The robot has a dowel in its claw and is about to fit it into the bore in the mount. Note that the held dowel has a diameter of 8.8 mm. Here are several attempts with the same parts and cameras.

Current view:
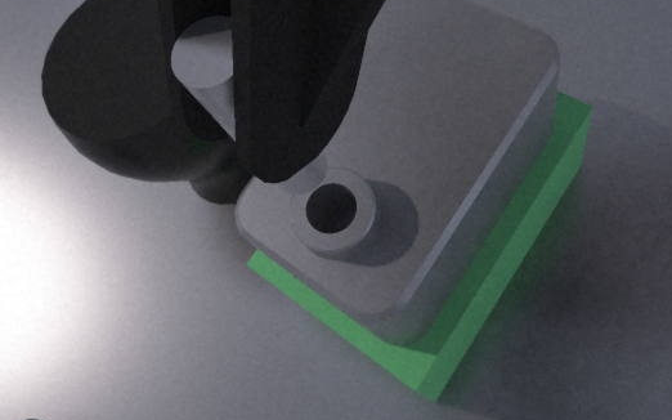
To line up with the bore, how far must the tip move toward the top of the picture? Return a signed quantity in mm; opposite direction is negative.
0.0
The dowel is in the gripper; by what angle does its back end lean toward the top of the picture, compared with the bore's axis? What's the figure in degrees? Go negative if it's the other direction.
0.0
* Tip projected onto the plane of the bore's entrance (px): (331, 208)

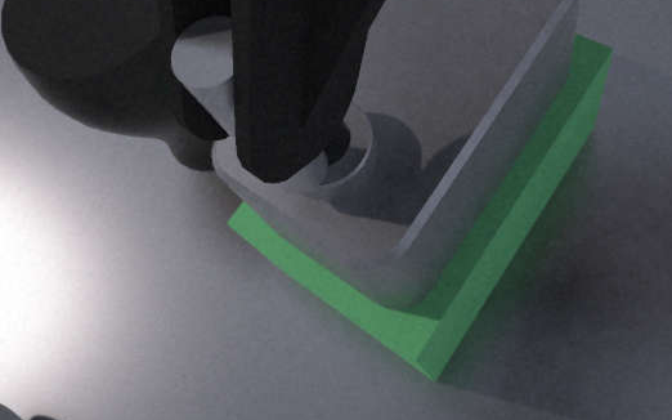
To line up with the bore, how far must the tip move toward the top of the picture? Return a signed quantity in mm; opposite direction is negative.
4.2
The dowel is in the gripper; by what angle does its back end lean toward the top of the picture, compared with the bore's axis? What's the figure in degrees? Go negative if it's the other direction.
-0.9
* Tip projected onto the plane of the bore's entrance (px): (299, 167)

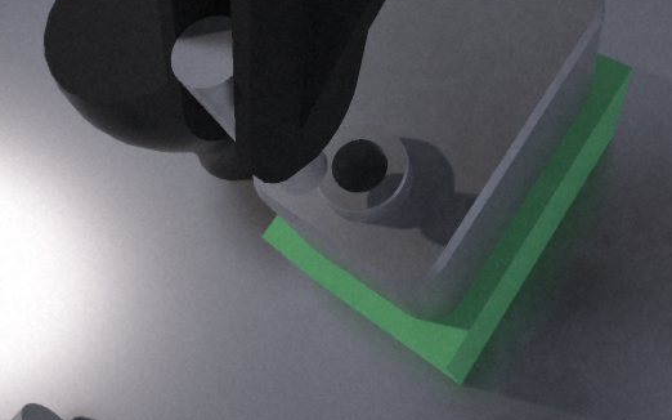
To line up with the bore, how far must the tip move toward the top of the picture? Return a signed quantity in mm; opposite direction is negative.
3.1
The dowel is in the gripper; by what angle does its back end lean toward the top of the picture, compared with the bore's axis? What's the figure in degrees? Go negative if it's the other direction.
0.0
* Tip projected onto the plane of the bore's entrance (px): (315, 188)

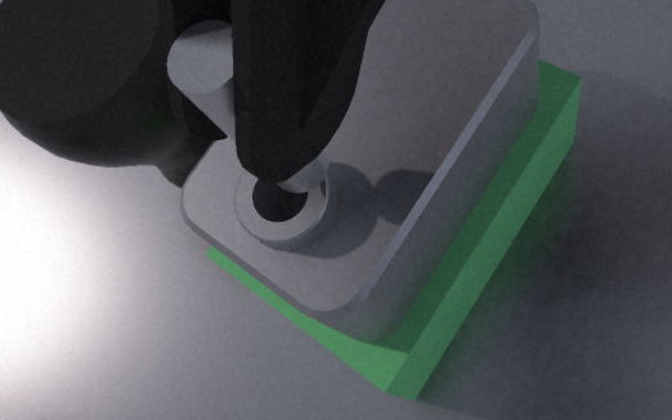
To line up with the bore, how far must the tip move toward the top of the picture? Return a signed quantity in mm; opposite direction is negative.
-2.6
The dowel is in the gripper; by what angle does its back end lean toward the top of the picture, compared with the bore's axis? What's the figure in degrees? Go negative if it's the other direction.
0.1
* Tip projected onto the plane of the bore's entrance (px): (309, 174)

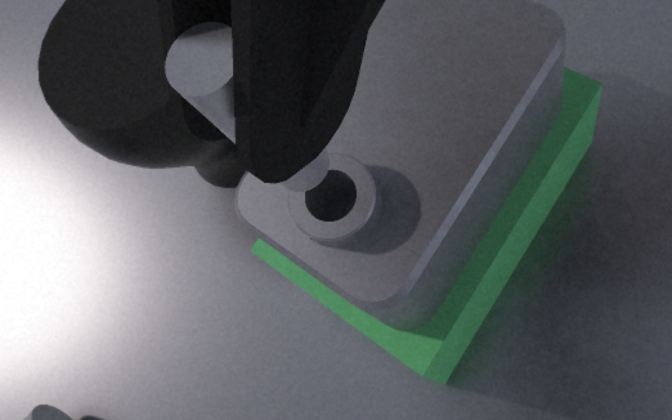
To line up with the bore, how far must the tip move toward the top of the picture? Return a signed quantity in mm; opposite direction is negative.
0.0
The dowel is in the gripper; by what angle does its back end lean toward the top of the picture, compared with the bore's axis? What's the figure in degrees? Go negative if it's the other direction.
0.1
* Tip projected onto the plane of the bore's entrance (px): (330, 195)

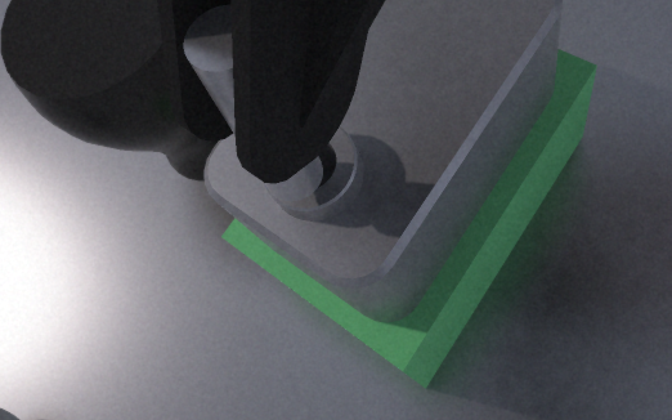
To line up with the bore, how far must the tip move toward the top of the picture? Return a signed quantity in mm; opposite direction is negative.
3.5
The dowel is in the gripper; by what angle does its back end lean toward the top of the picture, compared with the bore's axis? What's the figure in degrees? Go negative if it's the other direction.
4.1
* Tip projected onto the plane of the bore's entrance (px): (302, 184)
